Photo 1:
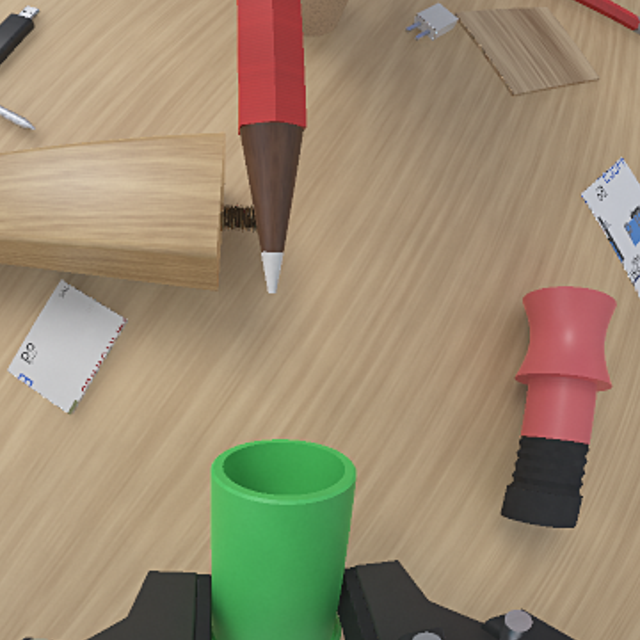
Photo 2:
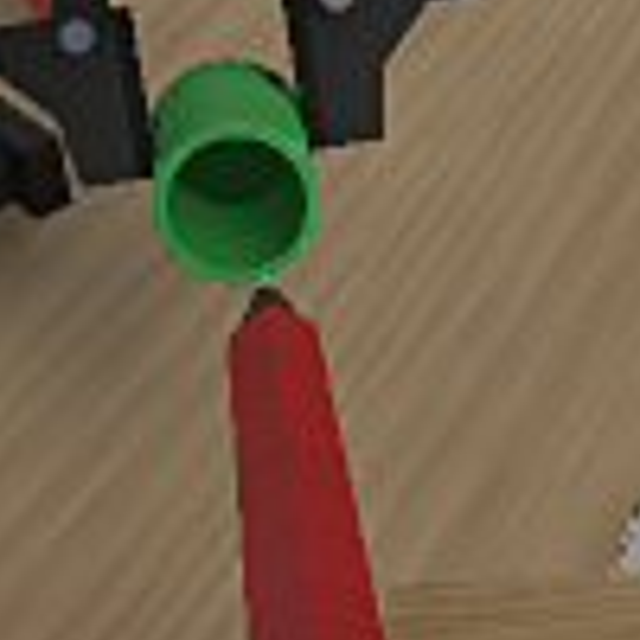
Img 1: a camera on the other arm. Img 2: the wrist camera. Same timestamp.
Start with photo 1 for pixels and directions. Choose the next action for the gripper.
It's lined up and straight, so slide it straight in.
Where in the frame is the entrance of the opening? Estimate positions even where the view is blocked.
[284, 465]
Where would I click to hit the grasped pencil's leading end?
[272, 293]
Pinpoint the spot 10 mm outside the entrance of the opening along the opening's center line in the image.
[286, 402]
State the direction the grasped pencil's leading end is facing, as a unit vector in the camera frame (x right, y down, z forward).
[0.00, 1.00, 0.10]
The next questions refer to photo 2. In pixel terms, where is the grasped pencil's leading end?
[264, 280]
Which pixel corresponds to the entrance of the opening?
[236, 205]
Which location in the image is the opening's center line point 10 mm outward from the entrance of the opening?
[239, 227]
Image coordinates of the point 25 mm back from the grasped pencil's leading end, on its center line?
[276, 360]
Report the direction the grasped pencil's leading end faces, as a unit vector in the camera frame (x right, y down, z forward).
[-0.02, -0.23, 0.97]
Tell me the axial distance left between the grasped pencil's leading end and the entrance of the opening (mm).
25.2
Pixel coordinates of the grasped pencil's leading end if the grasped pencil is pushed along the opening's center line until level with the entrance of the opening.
[255, 217]
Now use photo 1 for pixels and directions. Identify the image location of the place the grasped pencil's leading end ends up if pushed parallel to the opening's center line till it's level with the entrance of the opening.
[268, 460]
